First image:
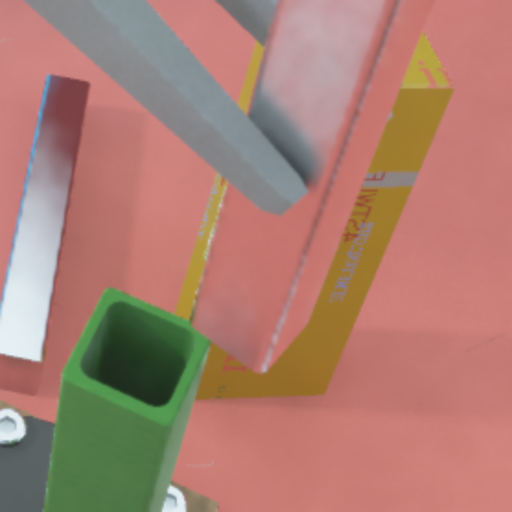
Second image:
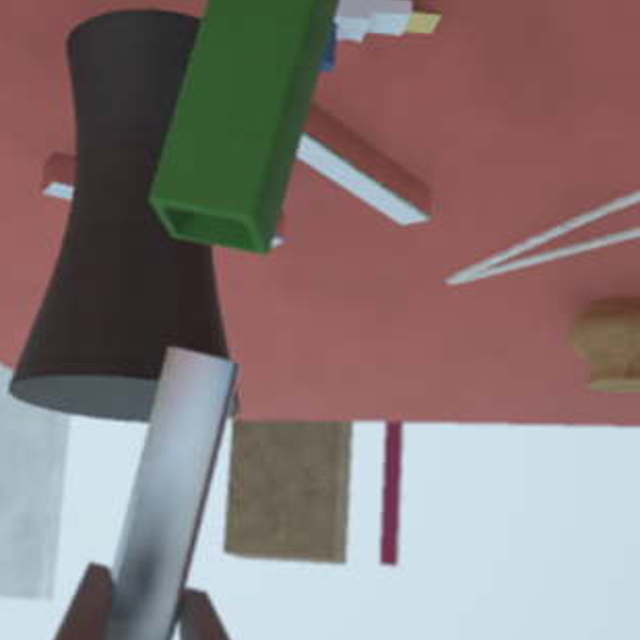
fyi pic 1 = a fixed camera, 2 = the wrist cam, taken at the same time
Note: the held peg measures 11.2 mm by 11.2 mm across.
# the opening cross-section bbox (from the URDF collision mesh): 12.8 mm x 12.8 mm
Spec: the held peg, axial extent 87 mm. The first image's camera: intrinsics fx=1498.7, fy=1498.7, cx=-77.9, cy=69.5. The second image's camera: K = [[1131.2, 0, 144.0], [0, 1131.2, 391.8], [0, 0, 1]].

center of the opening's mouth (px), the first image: [138, 353]
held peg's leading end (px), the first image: [249, 319]
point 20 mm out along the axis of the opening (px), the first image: [155, 275]
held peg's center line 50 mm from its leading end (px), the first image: [338, 53]
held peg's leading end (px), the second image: [203, 361]
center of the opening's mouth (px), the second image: [210, 229]
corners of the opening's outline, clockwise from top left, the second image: [159, 205], [245, 221], [258, 252], [178, 236]
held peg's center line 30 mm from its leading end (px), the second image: [155, 552]
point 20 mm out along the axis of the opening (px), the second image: [172, 358]
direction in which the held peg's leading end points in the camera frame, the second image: [0.25, -0.96, 0.15]
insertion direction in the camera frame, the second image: [0.28, -0.95, 0.14]
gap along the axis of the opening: 17.1 mm
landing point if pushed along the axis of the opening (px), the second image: [232, 258]
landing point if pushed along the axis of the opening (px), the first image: [228, 383]
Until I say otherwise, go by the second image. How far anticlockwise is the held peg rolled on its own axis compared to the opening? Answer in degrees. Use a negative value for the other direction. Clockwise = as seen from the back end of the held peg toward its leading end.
-14.5
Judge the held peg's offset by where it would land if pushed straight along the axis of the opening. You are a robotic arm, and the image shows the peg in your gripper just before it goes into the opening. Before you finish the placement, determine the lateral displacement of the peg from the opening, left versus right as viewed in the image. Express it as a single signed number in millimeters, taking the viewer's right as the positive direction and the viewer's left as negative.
+4.5 mm
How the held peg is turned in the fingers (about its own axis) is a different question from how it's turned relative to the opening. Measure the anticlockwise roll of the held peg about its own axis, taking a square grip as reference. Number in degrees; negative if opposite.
+4.7
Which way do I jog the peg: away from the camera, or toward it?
toward
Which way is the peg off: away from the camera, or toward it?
away
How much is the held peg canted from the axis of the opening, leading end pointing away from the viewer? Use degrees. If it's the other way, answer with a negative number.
+0.3
